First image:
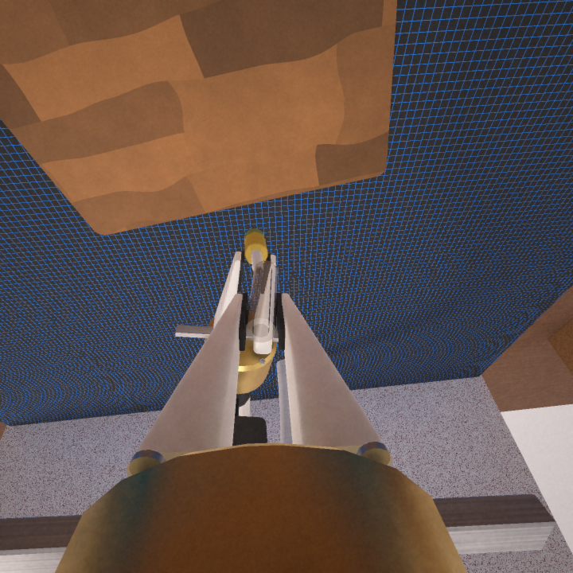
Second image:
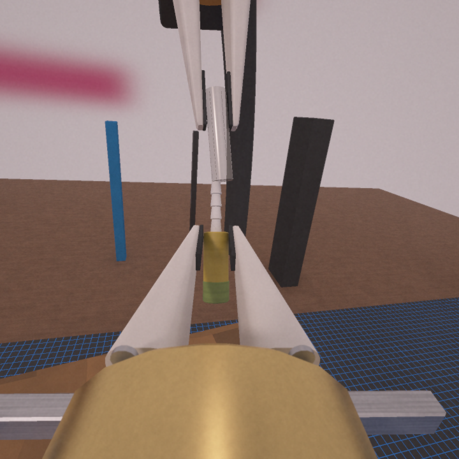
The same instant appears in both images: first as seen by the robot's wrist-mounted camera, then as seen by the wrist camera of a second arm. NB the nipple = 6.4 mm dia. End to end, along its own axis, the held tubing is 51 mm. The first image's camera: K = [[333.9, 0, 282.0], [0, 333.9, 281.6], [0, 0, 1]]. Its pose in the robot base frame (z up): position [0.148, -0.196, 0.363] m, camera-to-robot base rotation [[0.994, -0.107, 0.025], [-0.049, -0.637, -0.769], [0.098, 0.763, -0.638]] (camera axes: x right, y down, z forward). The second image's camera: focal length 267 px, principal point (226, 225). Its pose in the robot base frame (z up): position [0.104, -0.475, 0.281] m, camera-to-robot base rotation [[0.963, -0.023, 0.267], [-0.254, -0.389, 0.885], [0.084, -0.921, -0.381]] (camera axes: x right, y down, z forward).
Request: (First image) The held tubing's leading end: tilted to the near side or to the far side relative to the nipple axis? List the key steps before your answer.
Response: If it were straight, the held tubing would be seen about 21° from end-on
It's seen about 28° from end-on
Its back end leans 28 - 21 = 7° to the far side, so its leading end points to the near side
=> near side

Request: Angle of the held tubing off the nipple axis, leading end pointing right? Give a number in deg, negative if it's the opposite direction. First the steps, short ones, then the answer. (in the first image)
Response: Leading end at (265, 270)
50 mm back along its center line: (260, 329)
If it were straight, that would be at (273, 315)
The difference has a component of 14.6 px left
At about 2.55 px/mm, that's 14.6 / 2.55 = 5.7 mm
Its back end leans asin(5.7 / 50) = 7° that way, so its leading end points right
=> 7
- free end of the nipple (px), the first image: (258, 270)
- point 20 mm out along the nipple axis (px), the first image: (259, 285)
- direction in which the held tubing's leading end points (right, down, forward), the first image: [0.00, -0.50, 0.87]
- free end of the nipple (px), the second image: (216, 182)
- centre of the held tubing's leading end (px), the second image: (222, 180)
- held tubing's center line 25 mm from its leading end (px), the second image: (219, 137)
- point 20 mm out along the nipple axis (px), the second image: (216, 148)
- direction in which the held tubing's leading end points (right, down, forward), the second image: [0.08, 0.99, 0.06]
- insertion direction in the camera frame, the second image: [0.00, 1.00, -0.08]
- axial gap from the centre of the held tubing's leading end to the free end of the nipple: 1.1 mm
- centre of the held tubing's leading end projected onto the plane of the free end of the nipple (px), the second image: (222, 182)
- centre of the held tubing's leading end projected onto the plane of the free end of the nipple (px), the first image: (265, 269)

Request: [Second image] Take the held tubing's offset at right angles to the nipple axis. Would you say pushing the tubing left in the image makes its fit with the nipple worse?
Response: No

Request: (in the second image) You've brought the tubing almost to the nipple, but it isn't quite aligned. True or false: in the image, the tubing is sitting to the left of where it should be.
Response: False
